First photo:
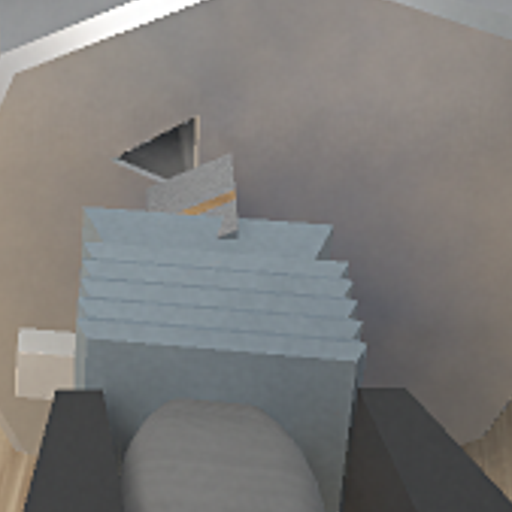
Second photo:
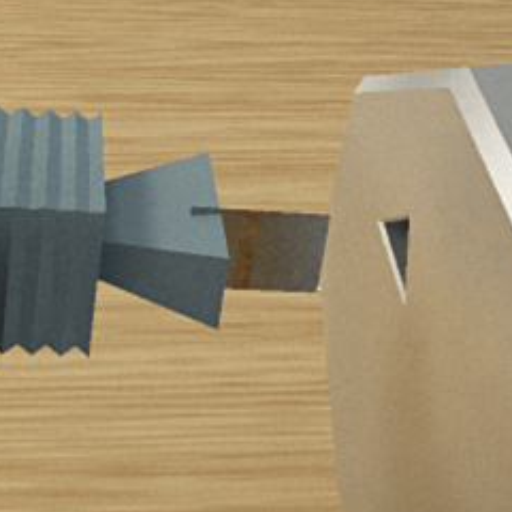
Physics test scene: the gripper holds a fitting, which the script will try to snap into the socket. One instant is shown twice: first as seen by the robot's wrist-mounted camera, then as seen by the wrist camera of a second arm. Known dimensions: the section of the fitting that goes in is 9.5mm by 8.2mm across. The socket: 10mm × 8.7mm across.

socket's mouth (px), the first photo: (168, 157)
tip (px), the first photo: (201, 190)
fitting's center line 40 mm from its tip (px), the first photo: (215, 463)
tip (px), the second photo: (320, 241)
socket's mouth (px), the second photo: (396, 246)
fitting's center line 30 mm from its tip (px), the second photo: (32, 225)
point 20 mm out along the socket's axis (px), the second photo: (220, 269)
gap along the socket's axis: 10 mm
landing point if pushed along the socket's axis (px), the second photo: (404, 231)
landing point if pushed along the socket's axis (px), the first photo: (186, 135)

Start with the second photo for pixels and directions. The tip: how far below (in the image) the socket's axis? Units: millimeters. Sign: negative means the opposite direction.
-2

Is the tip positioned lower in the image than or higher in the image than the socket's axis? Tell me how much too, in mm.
higher, 2 mm

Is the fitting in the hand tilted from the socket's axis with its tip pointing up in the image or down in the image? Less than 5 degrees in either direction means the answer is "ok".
down

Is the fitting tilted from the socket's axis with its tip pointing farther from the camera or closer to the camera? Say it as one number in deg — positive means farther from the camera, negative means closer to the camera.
-3

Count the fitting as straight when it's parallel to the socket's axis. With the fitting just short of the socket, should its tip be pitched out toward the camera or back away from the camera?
Back away from the camera

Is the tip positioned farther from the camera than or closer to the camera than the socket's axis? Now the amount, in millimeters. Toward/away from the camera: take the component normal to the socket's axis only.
closer, 3 mm

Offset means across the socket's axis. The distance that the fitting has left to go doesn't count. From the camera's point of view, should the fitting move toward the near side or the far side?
Toward the far side.

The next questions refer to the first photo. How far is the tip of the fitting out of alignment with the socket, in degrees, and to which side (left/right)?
6 degrees, right
